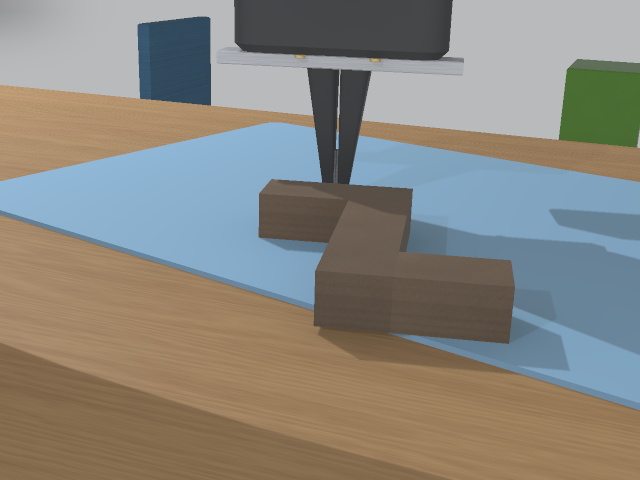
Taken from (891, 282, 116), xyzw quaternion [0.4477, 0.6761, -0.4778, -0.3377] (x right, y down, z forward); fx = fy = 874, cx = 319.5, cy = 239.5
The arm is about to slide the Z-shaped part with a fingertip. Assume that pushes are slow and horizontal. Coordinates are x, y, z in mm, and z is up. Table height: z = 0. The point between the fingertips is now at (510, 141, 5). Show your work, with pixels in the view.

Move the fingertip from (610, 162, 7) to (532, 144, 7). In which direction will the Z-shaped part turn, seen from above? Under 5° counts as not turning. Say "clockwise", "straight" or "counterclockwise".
Center of mass: (370, 247)
Path: (292, 259) to (324, 202)
Looking along the push, its line passes 28 mm left of the center of mass.
Pushing on the left turns it clockwise.
Answer: clockwise
